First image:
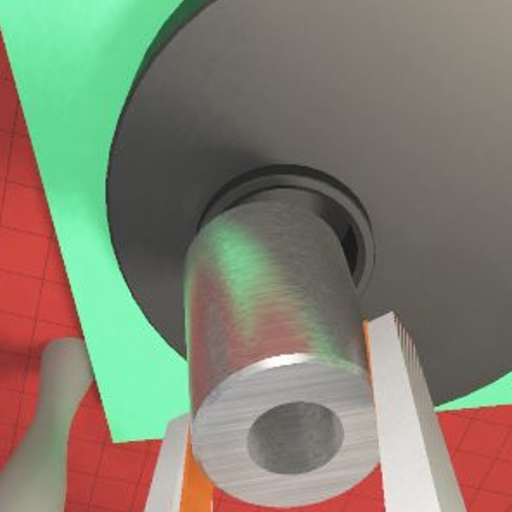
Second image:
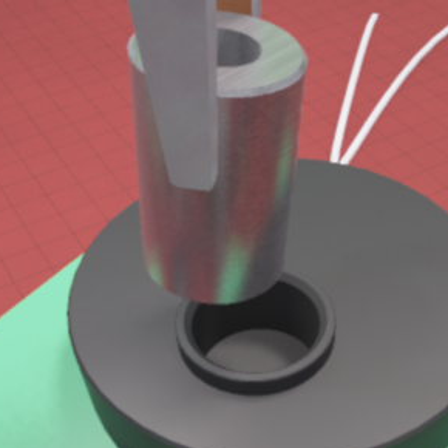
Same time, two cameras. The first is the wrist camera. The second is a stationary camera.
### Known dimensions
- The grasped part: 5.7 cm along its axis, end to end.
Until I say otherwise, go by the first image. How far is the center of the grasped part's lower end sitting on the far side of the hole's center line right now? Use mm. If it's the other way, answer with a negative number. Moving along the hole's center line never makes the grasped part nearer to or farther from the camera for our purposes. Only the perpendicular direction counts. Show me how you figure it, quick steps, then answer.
The first image: leading end at (265, 273), hole at (285, 258)
The second image: leading end at (215, 255), hole at (255, 317)
Let g be the gap along the axis, d the offset away from the first image's camera, and s the offset to the right in the first image
s ≈ -5.1 mm
In the first image it looks 3.2 mm out along the axis: 0.49 g + 0.87 d + 0.02 s = 3.2
In the second image it looks 17.7 mm out along the axis: 0.68 g - 0.51 d + 0.52 s = 17.7
Solving: g = 23.0 mm, d = -9.2 mm
Final answer: -9.2

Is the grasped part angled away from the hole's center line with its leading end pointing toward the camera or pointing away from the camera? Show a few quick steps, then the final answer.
Leading end at (265, 273)
50 mm back along its center line: (290, 413)
If it were straight, that would be at (264, 405)
The difference has a component of 9.8 px away from the camera
At about 4.12 px/mm, that's 9.8 / 4.12 = 2.4 mm
Its back end leans asin(2.4 / 50) = 3° that way, so its leading end points toward the camera
Final answer: toward

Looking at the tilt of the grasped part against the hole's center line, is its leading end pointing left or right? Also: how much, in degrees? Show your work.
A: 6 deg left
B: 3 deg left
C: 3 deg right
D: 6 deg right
Leading end at (265, 273)
50 mm back along its center line: (290, 413)
If it were straight, that would be at (264, 405)
The difference has a component of 26.4 px right
At about 5.24 px/mm, that's 26.4 / 5.24 = 5.0 mm
Its back end leans asin(5.0 / 50) = 6° that way, so its leading end points left
Final answer: A

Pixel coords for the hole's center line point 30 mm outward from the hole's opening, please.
(287, 321)

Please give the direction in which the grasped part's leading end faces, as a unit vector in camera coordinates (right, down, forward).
[-0.15, -0.57, 0.81]

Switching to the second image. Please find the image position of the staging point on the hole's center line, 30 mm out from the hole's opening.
(250, 240)

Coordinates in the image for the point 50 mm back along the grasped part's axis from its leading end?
(218, 79)

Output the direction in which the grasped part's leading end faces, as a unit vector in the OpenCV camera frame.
[-0.12, 0.66, 0.75]

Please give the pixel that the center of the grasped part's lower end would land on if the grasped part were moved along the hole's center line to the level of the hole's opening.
(221, 313)

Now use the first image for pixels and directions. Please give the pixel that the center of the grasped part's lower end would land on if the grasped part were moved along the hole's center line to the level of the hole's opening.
(265, 228)

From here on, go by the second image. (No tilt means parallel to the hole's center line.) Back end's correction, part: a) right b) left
b

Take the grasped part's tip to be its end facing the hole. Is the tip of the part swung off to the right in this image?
No.
